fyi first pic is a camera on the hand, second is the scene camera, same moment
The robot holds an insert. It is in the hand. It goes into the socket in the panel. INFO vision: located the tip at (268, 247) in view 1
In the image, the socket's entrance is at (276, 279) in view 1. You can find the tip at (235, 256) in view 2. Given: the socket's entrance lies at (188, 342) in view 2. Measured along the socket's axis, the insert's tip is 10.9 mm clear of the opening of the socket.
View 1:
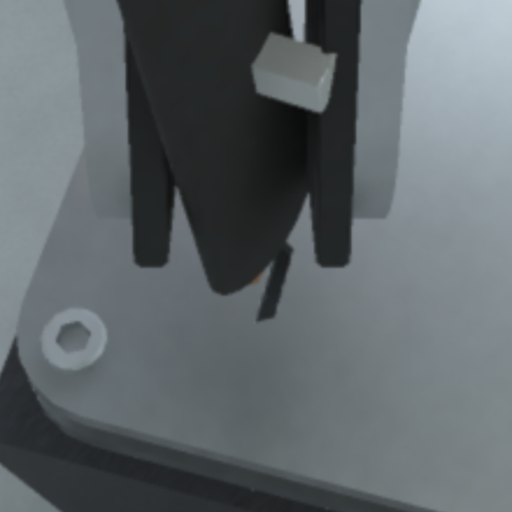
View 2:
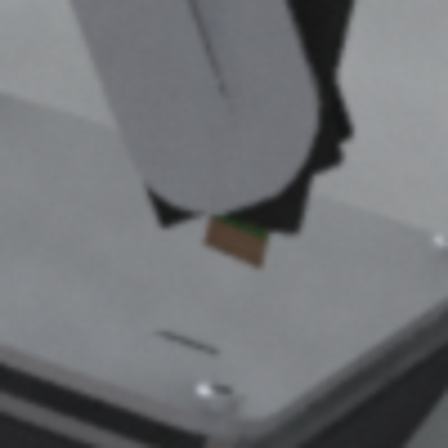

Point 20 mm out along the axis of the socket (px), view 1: (277, 156)
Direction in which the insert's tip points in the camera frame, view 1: [0.13, 0.56, 0.82]
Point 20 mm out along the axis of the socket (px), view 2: (235, 168)
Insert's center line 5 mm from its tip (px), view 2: (244, 213)
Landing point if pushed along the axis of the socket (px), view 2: (209, 349)
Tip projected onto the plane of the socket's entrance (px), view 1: (268, 307)
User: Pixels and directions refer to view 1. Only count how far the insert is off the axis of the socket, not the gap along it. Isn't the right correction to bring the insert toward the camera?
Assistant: No
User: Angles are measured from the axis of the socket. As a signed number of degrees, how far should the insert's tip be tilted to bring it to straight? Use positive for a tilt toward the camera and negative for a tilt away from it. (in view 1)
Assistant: -2.1°
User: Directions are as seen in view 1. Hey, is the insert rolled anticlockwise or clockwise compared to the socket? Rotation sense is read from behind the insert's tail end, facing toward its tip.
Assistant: Clockwise
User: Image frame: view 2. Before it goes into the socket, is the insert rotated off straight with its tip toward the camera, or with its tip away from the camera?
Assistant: It's rotated with its tip away from the camera.
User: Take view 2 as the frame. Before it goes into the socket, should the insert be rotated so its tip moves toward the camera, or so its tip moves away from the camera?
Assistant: It should be rotated so its tip moves toward the camera.
